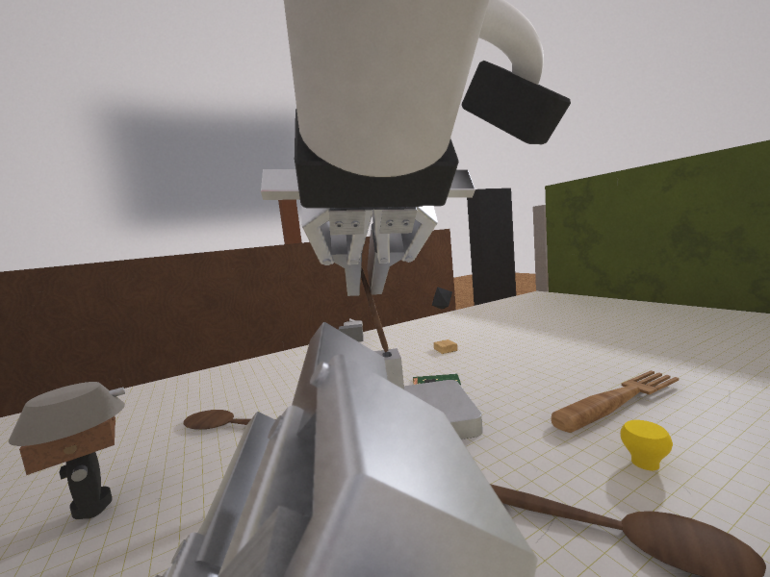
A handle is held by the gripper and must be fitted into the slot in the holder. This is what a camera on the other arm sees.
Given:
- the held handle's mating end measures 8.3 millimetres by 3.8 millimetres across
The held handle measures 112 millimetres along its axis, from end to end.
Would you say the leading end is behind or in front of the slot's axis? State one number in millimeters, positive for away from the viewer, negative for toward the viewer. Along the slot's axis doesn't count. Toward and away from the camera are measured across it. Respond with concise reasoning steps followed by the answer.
Leading end at (386, 351), slot at (387, 354)
Gap along the axis ≈ 1.0 mm
Pushed straight in, it lands at (387, 353)
Its miss has a component of 1.4 px away from the viewer
Scale that way ≈ 0.49 px/mm
Offset = 1.4 / 0.49 = 2.9 mm
=> 2.9

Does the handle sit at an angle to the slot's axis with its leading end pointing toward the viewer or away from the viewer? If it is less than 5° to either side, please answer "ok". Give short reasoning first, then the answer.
If it were straight, the handle would be seen about 72° from end-on
It's seen about 90° from end-on
Its top leans 90 - 72 = 18° away from the viewer, so its leading end points toward the viewer
=> toward

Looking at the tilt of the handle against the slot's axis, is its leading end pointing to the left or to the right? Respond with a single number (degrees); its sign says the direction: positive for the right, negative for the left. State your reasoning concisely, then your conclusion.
Leading end at (386, 351)
50 mm back along its center line: (364, 281)
If it were straight, that would be at (379, 277)
The difference has a component of 15.4 px to the left
At about 1.51 px/mm, that's 15.4 / 1.51 = 10.2 mm
Its top leans asin(10.2 / 50) = 12° that way, so its leading end points to the right
=> 12

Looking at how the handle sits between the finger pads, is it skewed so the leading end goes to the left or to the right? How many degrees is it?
right, 13°

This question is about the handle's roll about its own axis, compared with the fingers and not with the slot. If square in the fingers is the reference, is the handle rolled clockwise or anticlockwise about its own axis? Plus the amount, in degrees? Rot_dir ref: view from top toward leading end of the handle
Can't tell exactly from this view: somewhere between 27° clockwise and 10° anticlockwise. A closer look or another angle would help.

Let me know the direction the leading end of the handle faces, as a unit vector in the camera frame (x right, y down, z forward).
[0.31, 0.94, -0.16]
